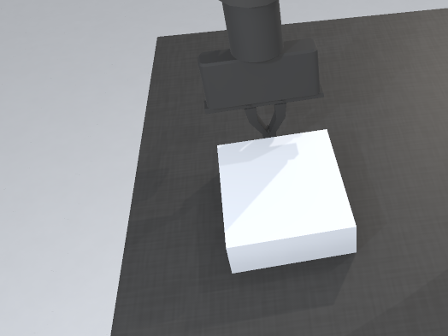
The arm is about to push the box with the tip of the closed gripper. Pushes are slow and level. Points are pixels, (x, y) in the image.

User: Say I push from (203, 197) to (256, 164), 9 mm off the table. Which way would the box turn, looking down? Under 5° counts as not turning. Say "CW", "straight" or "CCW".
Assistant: CW
